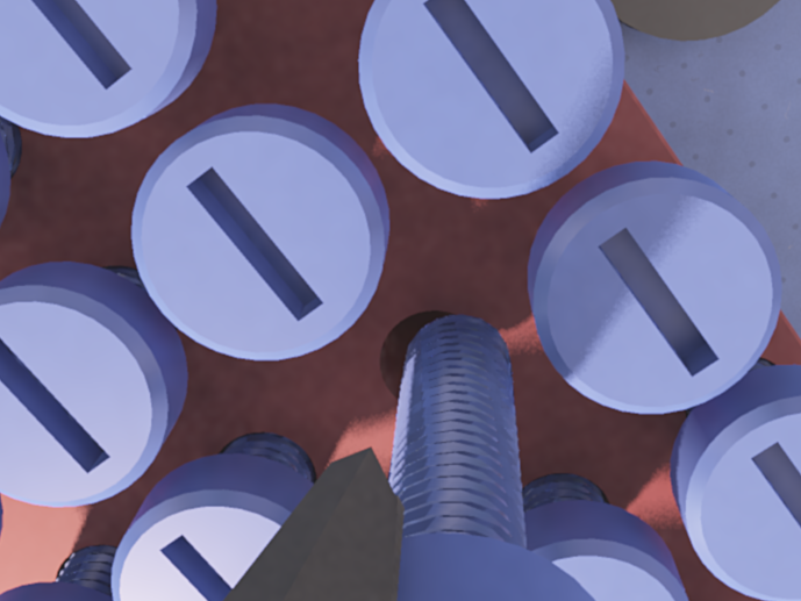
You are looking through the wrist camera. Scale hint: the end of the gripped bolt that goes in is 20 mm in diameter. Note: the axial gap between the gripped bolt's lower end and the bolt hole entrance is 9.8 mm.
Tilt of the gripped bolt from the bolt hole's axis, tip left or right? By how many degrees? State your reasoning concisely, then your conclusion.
Tip at [458, 361]
50 mm back along its center line: [453, 504]
If it were straight, that would be at [460, 492]
The difference has a component of 6.9 px left
At about 7.1 px/mm, that's 6.9 / 7.1 = 1.0 mm
Its tail end leans asin(1.0 / 50) = 1° that way, so its tip points right
Answer: Right, 1 degree
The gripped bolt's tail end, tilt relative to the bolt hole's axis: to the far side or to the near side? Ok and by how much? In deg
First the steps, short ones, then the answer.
Tip at [458, 361]
50 mm back along its center line: [453, 504]
If it were straight, that would be at [460, 492]
The difference has a component of 12.5 px to the far side
At about 6.33 px/mm, that's 12.5 / 6.33 = 2.0 mm
Its tail end leans asin(2.0 / 50) = 2° that way, so its tip points to the near side
Answer: Far side, 2 degrees
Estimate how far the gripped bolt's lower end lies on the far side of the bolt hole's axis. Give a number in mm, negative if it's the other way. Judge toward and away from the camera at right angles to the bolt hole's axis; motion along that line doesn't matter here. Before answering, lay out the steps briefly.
Tip at [458, 361], bolt hole at [434, 362]
Gap along the axis ≈ 9.8 mm
Pushed straight in, it lands at [458, 343]
Its miss has a component of 19.3 px to the near side
Scale that way ≈ 4.78 px/mm
Offset = 19.3 / 4.78 = 4.0 mm
Answer: -4.0
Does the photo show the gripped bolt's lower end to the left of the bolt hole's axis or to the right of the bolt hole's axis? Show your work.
Tip at [458, 361], bolt hole at [434, 362]
Gap along the axis ≈ 9.8 mm
Pushed straight in, it lands at [458, 343]
Its miss has a component of 23.5 px right
Scale that way ≈ 5.12 px/mm
Offset = 23.5 / 5.12 = 4.6 mm
Answer: Right
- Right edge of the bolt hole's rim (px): [489, 363]
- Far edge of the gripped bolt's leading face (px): [457, 405]
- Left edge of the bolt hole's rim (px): [379, 361]
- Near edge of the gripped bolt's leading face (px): [459, 316]
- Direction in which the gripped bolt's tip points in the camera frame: [0.02, -0.34, 0.94]
